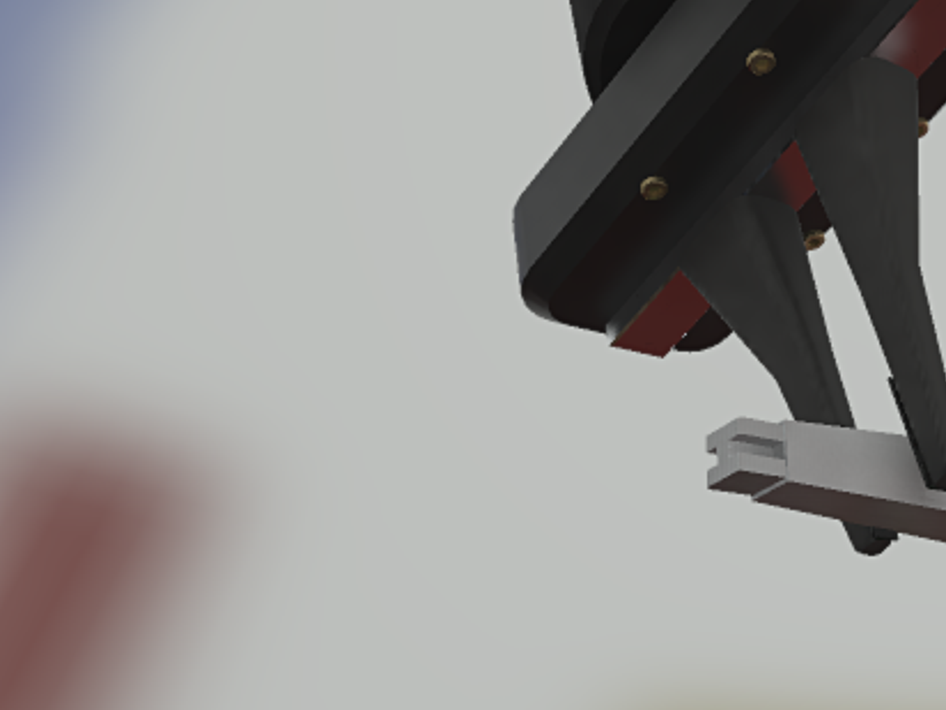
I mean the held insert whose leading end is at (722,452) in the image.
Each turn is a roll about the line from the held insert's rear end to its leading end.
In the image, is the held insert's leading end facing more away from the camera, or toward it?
toward
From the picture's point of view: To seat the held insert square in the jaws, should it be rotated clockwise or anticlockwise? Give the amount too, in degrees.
anticlockwise, 15 degrees
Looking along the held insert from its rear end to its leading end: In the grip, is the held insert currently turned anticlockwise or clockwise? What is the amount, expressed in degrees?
anticlockwise, 15 degrees
